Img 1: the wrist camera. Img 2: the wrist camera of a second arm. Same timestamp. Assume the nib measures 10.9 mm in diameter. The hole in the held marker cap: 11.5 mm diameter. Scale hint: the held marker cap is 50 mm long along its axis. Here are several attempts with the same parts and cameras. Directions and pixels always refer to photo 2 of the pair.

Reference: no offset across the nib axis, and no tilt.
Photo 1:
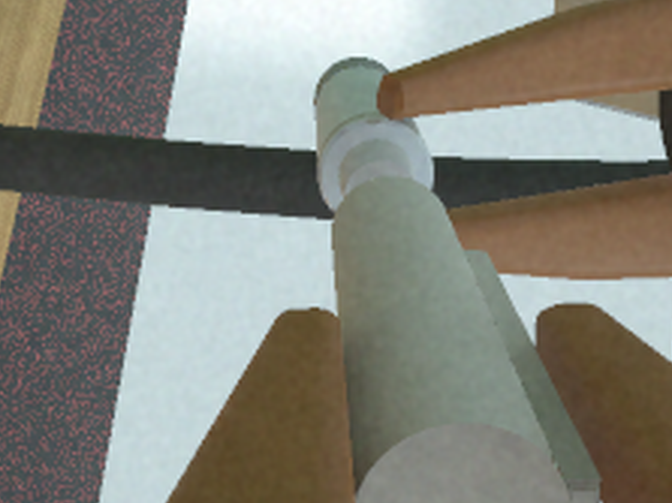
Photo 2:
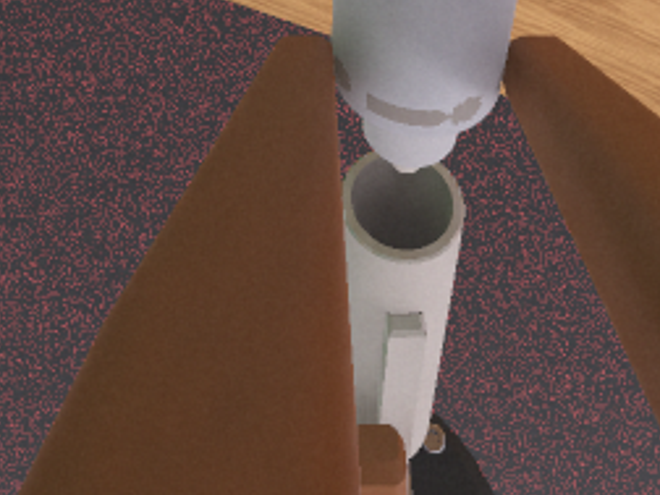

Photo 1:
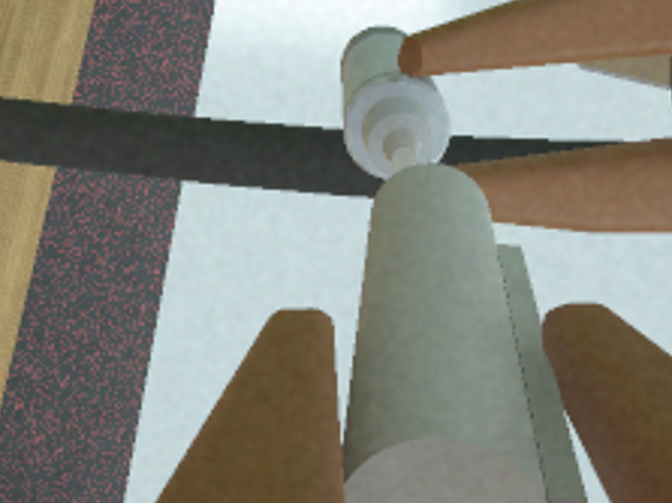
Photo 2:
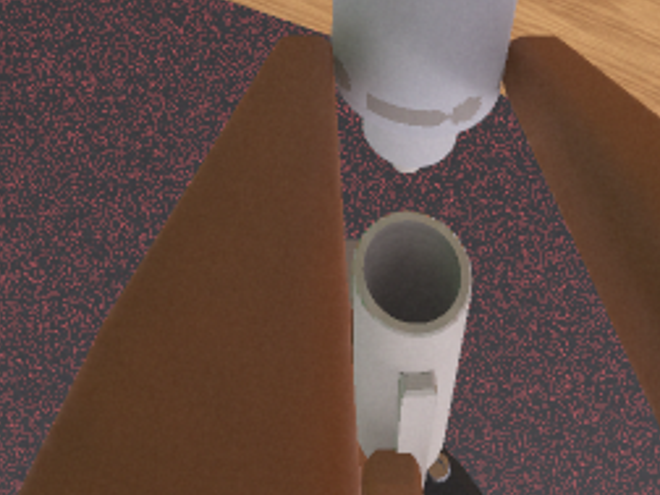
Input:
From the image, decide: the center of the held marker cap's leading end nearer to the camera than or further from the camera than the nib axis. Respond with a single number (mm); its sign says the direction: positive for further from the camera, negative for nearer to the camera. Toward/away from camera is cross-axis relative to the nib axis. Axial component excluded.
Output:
-1.3
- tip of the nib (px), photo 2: (405,159)
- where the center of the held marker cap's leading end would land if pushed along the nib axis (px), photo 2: (423,174)

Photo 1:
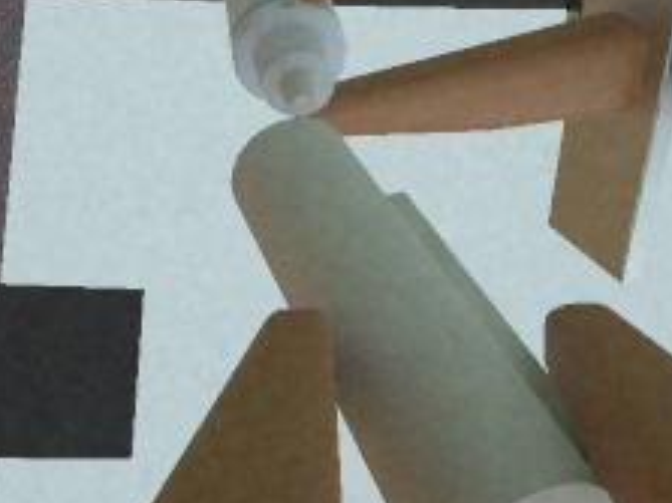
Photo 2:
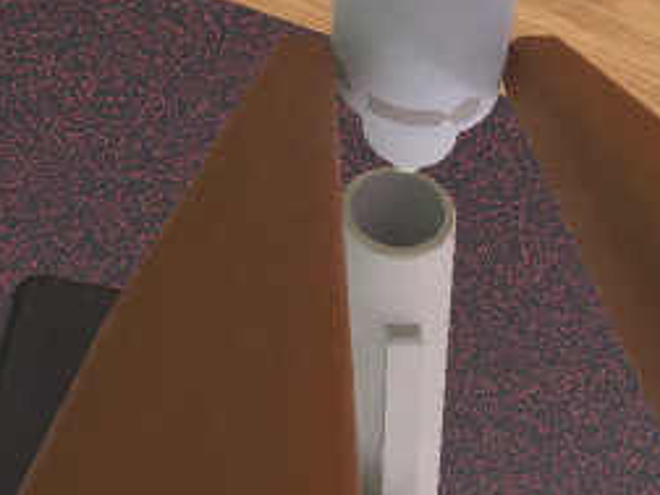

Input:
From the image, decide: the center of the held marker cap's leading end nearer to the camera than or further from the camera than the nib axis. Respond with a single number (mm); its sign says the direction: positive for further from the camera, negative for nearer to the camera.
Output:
+3.4
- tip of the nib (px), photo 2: (405,159)
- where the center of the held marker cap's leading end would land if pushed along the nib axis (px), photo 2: (404,132)

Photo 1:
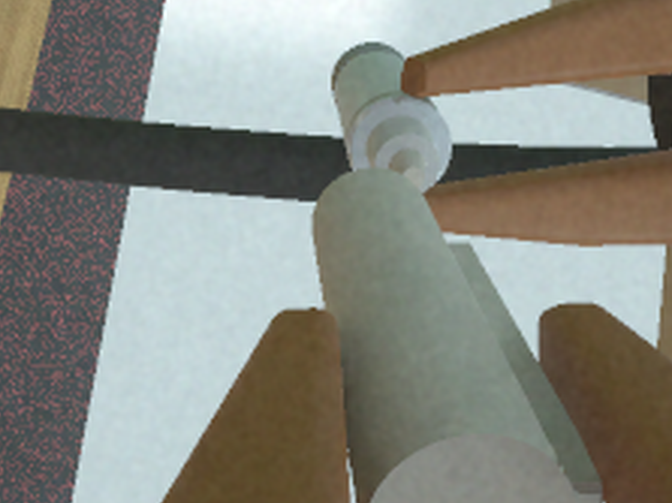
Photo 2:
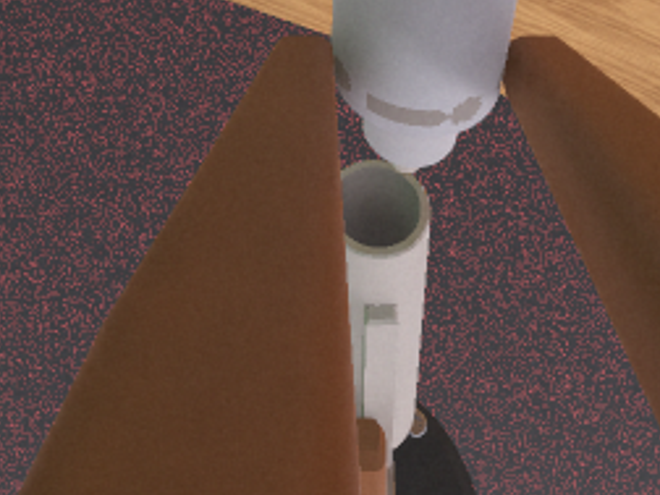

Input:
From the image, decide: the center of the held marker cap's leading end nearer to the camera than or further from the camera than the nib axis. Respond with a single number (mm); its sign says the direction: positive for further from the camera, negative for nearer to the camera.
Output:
+7.6
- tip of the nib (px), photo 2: (405,159)
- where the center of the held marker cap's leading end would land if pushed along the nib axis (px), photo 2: (384,98)
